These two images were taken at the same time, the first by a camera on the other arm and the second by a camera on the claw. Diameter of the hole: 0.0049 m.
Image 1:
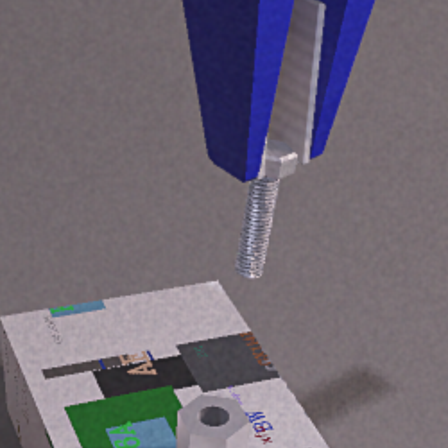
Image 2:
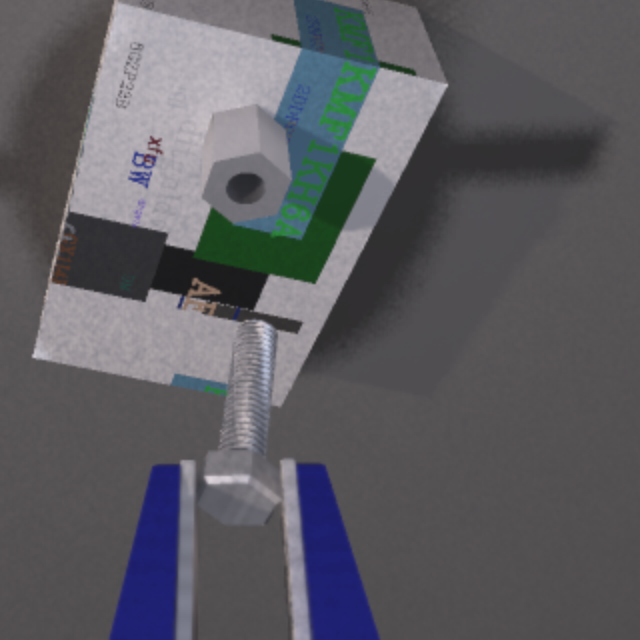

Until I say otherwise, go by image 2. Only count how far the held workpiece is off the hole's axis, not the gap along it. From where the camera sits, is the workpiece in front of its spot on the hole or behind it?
in front
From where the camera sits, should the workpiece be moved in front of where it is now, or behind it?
behind
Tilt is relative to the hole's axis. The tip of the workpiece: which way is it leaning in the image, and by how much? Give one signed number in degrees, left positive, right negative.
-7°
